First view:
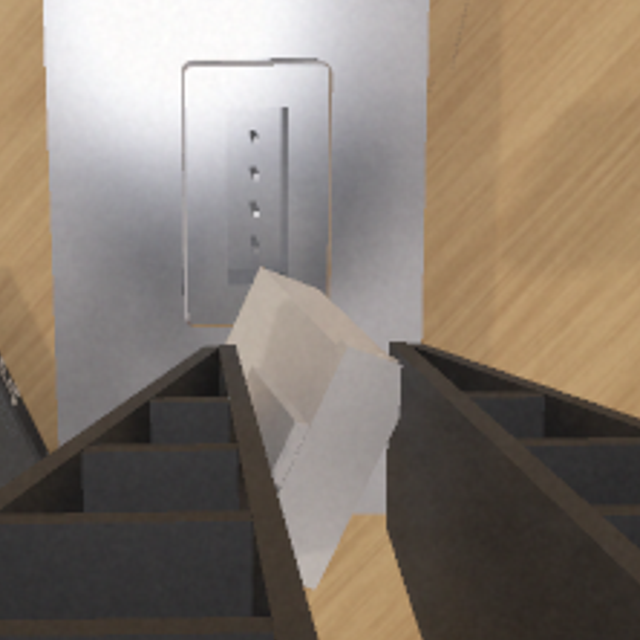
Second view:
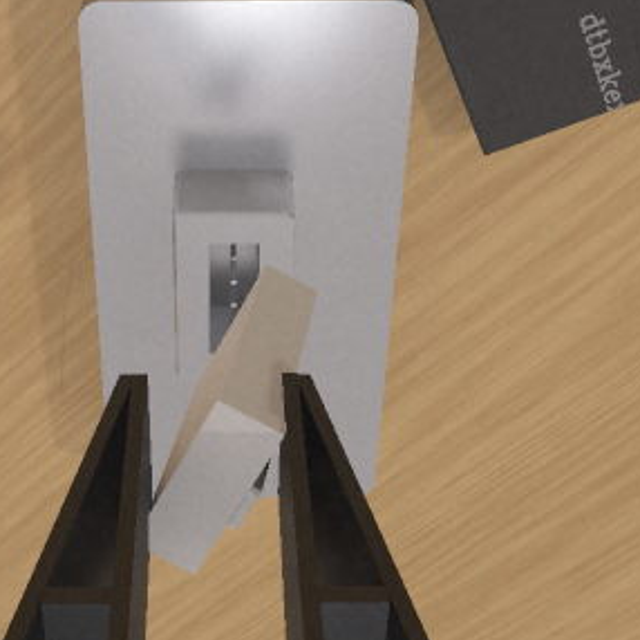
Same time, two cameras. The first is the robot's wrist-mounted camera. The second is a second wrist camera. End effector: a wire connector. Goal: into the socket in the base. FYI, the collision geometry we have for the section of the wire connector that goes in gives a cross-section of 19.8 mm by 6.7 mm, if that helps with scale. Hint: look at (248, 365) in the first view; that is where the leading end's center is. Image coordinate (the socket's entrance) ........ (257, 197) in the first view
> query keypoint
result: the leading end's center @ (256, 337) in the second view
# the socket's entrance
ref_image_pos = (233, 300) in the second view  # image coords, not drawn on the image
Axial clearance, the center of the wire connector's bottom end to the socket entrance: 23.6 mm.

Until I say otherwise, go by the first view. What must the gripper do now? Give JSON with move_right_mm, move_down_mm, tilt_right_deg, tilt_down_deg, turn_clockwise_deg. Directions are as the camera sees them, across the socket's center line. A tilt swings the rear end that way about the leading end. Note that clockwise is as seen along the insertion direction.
{"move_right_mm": 1.9, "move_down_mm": -14.2, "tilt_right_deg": -13, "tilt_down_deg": -7, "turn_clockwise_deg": -24}
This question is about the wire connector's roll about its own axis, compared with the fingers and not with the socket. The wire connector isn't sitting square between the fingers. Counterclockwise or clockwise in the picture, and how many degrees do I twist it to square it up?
Counterclockwise, 24.8°
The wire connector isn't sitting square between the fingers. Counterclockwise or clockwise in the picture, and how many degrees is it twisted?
Clockwise, 24.8°
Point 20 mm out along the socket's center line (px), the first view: (267, 221)
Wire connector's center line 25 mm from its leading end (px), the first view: (324, 462)
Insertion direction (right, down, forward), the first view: [0.01, -0.23, 0.97]
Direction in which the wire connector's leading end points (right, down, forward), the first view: [-0.21, -0.34, 0.92]
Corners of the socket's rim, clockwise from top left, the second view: (209, 243), (259, 243), (257, 353), (209, 354)
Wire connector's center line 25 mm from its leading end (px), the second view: (209, 478)
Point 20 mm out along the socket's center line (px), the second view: (236, 402)
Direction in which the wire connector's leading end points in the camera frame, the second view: [0.21, -0.40, 0.89]
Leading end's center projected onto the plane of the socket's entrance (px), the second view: (250, 219)
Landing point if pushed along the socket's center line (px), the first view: (239, 319)
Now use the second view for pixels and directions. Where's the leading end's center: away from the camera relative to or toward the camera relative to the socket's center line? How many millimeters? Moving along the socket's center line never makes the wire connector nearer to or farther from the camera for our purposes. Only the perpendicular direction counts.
Toward, 14.0 mm
